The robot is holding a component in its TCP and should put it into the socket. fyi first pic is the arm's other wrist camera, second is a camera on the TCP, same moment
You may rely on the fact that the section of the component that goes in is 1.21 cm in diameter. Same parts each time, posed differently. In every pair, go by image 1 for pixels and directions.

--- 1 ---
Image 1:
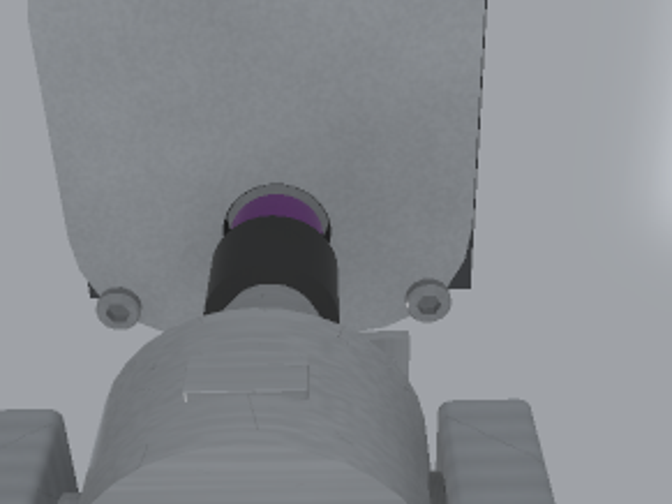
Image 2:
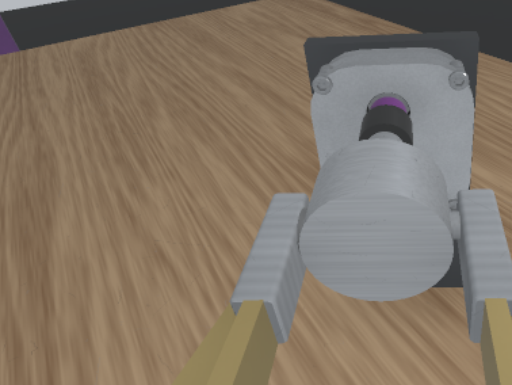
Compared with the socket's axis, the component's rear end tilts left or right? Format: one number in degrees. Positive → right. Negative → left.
0
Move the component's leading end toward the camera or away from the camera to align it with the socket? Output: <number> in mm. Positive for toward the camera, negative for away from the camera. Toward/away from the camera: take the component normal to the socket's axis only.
0.0
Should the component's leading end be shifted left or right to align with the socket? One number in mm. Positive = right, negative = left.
0.0
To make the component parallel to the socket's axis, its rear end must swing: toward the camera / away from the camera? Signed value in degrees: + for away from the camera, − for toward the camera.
0
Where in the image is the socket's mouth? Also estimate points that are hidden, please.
[277, 232]
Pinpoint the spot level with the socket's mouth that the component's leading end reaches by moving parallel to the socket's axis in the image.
[277, 232]

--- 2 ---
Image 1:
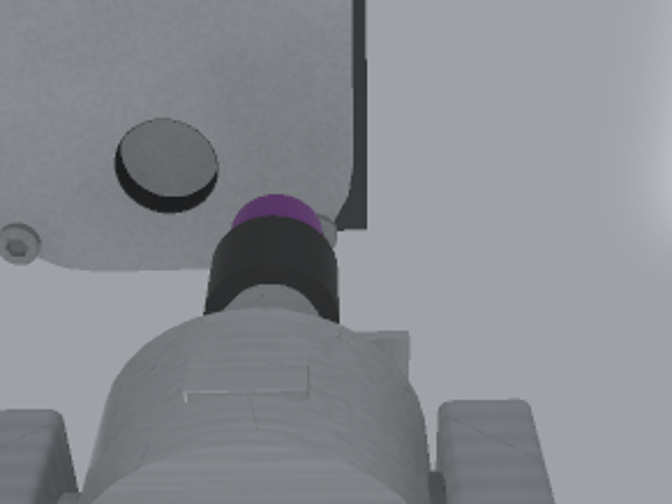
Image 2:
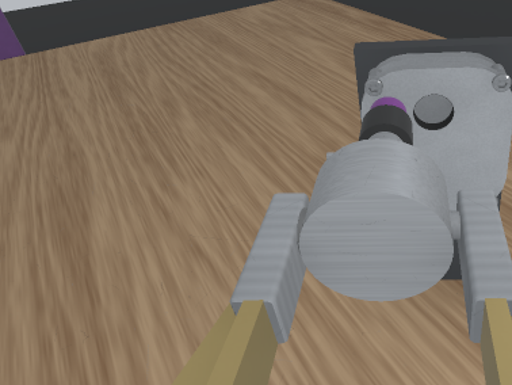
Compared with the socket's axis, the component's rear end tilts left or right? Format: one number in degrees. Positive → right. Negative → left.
0
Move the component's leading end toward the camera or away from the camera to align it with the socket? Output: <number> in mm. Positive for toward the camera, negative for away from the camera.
2.0
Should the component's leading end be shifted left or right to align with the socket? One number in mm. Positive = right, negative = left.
-16.0
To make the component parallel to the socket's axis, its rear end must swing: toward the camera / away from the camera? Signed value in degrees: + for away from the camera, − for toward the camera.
0
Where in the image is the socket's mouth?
[166, 167]
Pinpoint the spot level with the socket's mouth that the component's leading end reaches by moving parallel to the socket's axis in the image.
[279, 199]

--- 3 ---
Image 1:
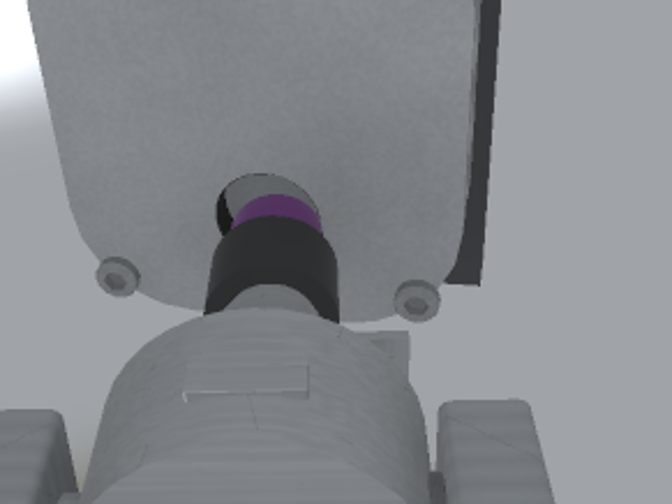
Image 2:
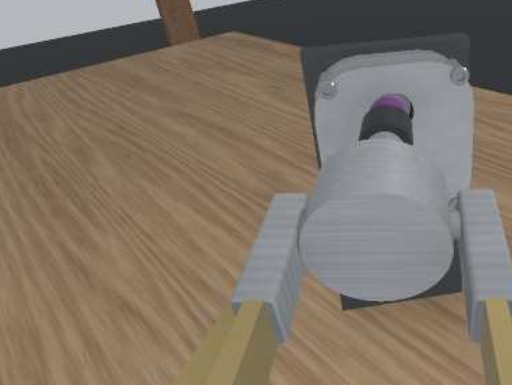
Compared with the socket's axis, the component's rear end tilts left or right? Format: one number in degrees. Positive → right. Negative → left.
8
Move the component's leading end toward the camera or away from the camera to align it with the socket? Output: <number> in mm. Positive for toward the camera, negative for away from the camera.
0.4
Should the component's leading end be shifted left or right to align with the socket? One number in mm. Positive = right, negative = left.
-1.8
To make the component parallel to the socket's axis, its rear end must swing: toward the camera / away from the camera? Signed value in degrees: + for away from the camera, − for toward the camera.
8
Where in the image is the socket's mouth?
[267, 220]
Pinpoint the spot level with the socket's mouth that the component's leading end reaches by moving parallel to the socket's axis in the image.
[279, 227]

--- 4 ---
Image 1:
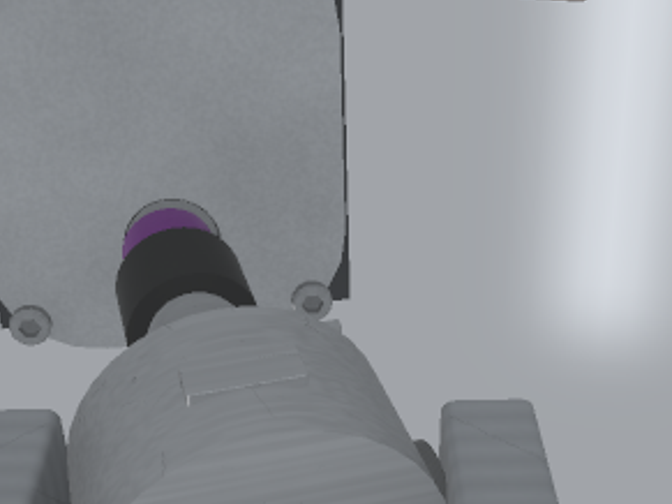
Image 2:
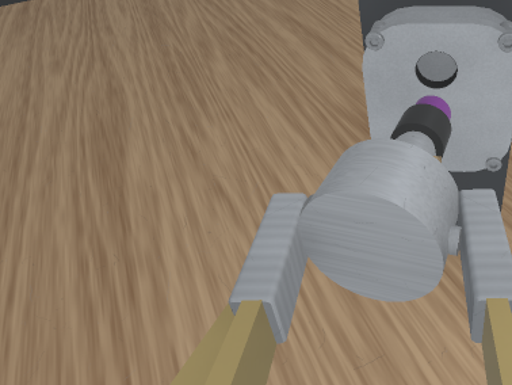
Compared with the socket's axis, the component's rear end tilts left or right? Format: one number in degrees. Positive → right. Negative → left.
9
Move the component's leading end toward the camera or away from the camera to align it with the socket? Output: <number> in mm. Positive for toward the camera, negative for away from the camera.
-6.1
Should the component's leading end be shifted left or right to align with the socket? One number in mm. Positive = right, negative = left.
0.7
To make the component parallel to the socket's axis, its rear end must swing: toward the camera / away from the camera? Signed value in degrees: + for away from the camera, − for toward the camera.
-4
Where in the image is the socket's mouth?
[172, 244]
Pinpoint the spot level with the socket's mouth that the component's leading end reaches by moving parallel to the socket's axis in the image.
[168, 205]

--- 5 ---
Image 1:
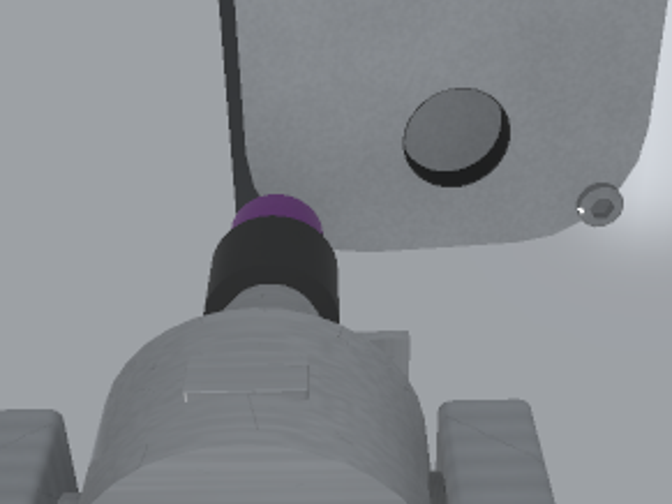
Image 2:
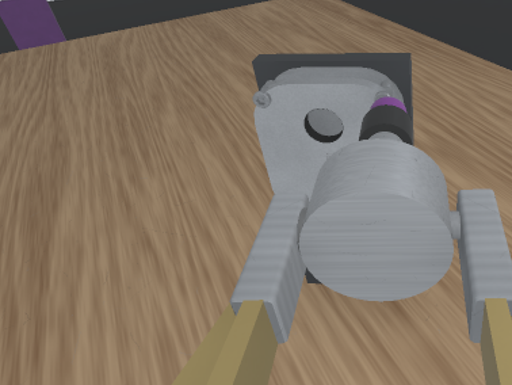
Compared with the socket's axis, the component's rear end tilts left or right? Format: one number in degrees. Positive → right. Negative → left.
-4
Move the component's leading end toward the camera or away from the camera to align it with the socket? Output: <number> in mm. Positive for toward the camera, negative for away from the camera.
3.4
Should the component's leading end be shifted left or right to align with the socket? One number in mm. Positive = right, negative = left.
25.8
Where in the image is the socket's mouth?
[456, 139]
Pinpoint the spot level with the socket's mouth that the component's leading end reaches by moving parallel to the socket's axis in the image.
[275, 211]

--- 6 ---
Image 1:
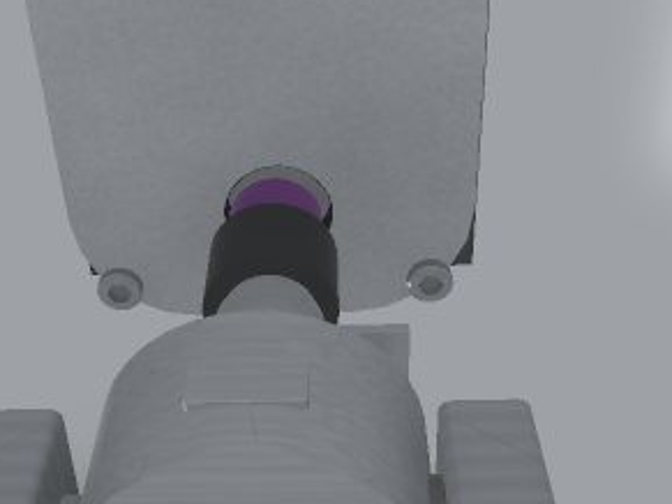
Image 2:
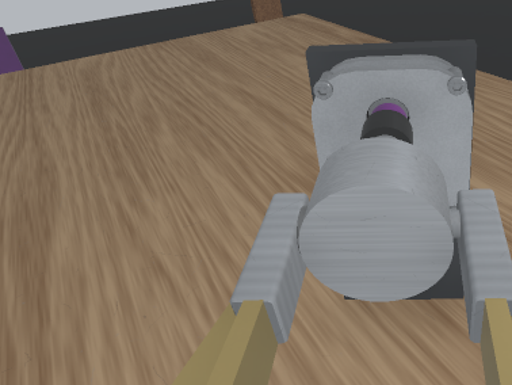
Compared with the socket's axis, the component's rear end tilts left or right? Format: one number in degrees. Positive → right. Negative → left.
0
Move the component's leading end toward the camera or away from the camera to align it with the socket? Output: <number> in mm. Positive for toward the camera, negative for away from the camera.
0.0
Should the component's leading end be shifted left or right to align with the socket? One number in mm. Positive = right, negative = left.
0.3
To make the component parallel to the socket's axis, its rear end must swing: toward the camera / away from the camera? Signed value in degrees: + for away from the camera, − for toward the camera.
0
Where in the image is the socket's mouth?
[278, 213]
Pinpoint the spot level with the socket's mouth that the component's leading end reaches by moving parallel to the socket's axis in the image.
[276, 213]
